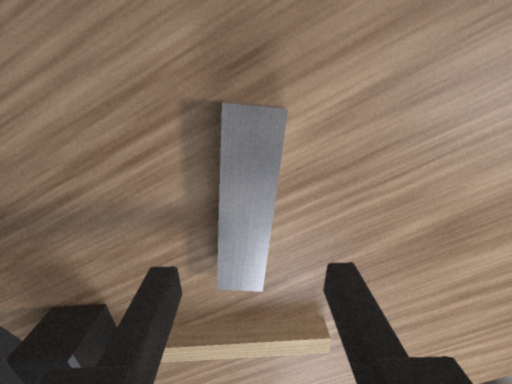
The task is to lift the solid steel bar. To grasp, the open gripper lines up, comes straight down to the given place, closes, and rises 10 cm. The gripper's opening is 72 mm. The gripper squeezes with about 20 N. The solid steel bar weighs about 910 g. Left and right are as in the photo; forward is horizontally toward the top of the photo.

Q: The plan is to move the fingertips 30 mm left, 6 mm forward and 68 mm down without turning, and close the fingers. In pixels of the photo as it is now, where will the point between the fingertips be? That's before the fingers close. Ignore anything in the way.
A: [211, 204]

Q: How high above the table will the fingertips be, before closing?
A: 4 mm

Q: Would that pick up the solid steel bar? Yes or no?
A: No

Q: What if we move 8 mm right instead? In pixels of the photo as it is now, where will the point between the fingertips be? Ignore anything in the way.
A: [268, 278]

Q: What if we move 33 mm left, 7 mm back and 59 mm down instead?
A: [207, 225]
